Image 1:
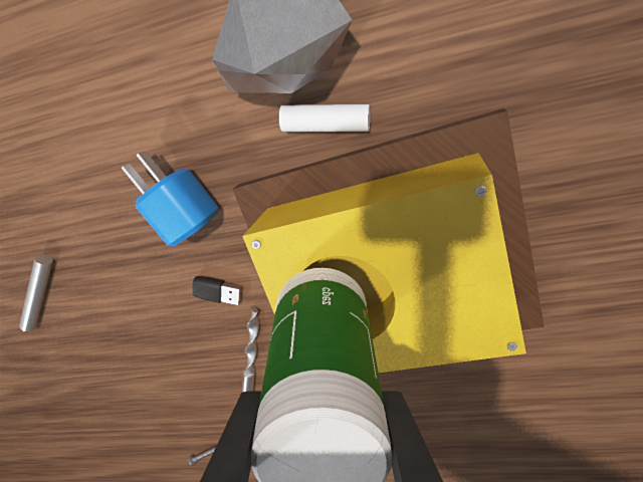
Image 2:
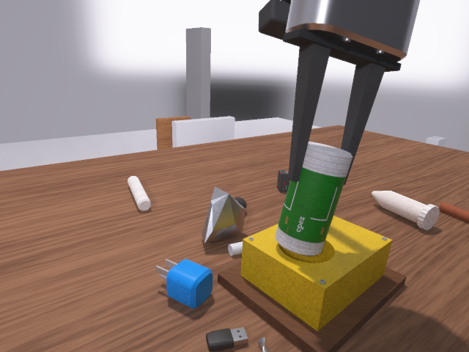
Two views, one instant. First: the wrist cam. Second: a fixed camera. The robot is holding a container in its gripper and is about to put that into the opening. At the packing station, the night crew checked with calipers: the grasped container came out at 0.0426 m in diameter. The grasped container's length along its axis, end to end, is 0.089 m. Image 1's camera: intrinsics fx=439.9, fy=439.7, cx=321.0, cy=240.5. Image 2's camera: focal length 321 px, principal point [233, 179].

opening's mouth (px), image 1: [343, 302]
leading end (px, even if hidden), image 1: [321, 305]
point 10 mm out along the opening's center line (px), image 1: [340, 313]
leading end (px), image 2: [297, 244]
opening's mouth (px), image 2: [306, 246]
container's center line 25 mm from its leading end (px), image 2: [305, 218]
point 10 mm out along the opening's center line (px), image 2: [307, 237]
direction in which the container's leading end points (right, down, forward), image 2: [-0.21, 0.94, 0.27]
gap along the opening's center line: 4.7 mm
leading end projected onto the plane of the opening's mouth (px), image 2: [297, 248]
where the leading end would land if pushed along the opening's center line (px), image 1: [323, 300]
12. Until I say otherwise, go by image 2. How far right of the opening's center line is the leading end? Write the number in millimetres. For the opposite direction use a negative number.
-7.8
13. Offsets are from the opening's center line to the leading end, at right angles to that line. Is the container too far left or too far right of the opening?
left
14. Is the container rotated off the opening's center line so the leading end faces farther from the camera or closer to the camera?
closer
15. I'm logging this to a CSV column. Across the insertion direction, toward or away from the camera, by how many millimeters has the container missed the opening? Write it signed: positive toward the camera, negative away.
6.2
